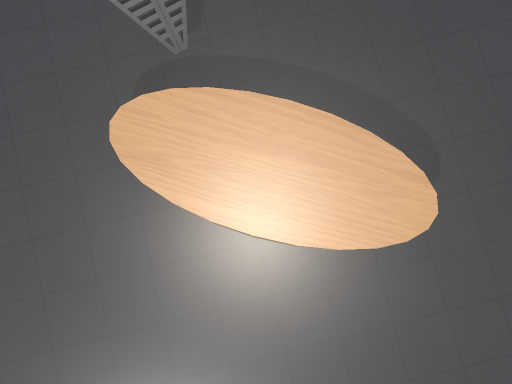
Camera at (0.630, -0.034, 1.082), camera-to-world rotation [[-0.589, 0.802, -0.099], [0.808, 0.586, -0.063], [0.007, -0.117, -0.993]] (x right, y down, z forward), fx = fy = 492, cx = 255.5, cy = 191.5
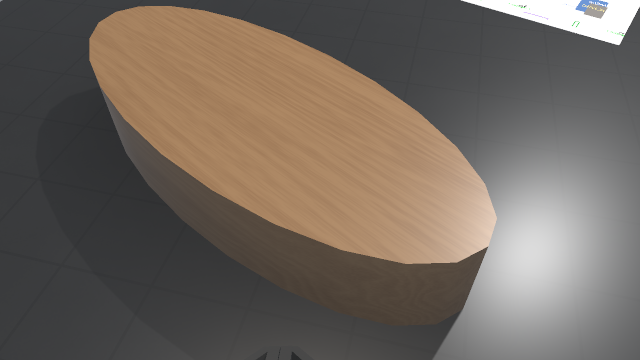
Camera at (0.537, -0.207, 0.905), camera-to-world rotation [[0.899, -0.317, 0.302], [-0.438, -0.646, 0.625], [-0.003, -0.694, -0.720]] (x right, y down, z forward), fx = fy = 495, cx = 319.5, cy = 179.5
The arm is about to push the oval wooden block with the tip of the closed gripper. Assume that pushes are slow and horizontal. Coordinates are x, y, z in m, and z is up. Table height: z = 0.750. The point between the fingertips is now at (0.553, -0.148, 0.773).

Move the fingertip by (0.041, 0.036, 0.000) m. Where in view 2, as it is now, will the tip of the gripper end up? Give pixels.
(349, 214)

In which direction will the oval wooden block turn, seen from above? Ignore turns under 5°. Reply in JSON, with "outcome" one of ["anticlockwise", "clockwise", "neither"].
{"outcome": "anticlockwise"}

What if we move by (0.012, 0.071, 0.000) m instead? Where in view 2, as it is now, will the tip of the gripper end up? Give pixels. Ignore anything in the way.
(237, 175)

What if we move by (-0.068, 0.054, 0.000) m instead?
(4, 294)
